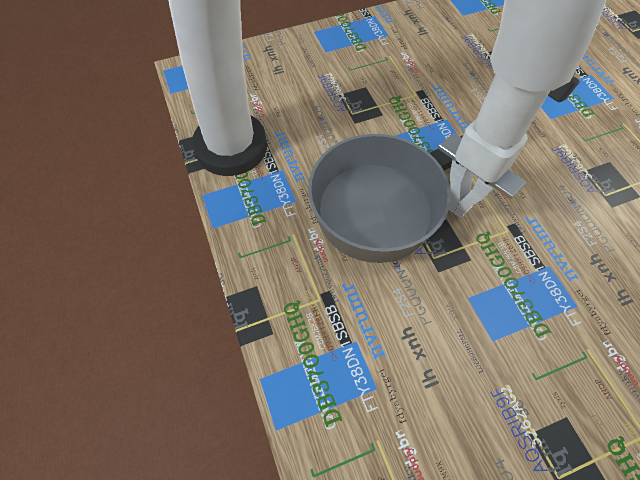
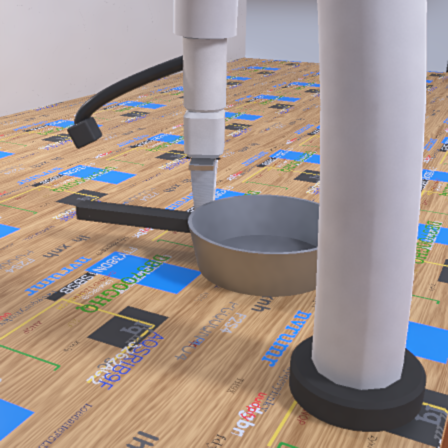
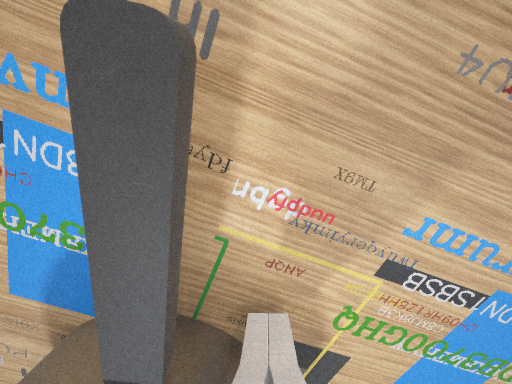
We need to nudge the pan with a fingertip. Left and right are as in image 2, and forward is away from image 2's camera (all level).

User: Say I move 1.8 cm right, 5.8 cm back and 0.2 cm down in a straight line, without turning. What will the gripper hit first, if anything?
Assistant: The pan
